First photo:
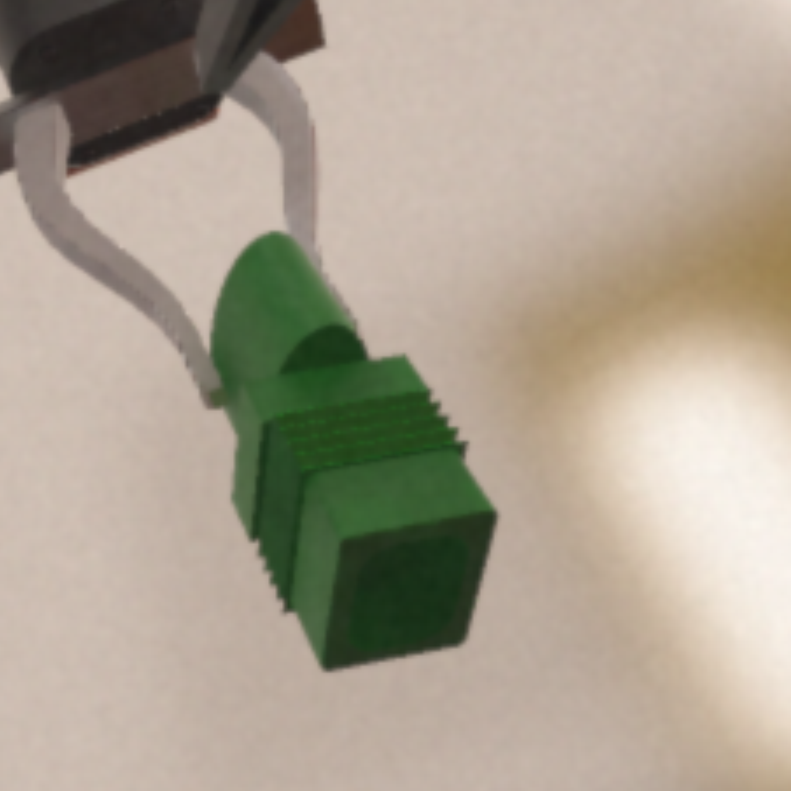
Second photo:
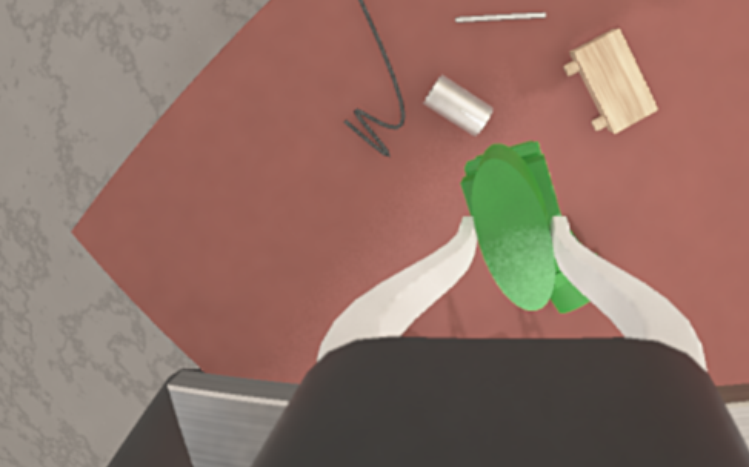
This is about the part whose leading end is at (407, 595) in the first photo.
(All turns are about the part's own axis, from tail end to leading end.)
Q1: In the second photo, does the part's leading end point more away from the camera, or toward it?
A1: Away

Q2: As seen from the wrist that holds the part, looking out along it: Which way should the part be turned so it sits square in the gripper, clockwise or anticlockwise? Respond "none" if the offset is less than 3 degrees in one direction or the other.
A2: Clockwise

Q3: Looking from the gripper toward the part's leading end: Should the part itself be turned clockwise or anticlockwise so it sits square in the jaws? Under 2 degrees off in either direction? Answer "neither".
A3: Clockwise

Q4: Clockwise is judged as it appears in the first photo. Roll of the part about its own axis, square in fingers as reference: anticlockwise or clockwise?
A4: Clockwise
